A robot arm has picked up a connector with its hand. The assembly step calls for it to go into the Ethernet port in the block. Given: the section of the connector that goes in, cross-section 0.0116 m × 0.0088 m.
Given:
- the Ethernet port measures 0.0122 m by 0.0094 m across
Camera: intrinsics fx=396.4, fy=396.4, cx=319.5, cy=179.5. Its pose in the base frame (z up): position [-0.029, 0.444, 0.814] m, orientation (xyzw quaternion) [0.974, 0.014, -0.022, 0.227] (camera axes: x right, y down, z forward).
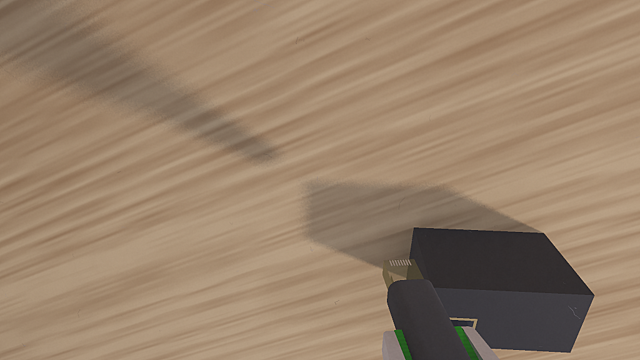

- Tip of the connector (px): (397, 266)
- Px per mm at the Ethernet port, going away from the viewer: 1.8
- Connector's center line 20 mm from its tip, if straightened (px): (405, 304)
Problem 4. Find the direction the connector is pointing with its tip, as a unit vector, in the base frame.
[-0.13, -0.04, -0.99]
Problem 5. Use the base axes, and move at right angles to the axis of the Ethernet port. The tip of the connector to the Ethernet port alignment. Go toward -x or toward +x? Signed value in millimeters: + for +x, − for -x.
28
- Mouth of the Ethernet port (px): (457, 326)
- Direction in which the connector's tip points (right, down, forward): [-0.08, -0.41, 0.91]
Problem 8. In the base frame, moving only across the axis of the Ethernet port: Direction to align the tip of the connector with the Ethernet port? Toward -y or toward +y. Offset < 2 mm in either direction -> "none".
-y
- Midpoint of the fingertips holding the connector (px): (426, 335)
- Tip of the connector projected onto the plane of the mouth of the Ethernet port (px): (397, 262)
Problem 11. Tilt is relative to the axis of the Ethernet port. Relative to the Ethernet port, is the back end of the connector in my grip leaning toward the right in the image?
Yes
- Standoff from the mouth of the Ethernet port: 2 mm
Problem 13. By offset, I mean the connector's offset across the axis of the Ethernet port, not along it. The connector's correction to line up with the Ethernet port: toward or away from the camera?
Away
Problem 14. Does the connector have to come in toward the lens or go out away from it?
out
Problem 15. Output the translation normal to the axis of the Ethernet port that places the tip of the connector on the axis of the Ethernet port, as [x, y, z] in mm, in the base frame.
[28.2, -31.4, 0.0]
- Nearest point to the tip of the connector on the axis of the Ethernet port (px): (459, 331)
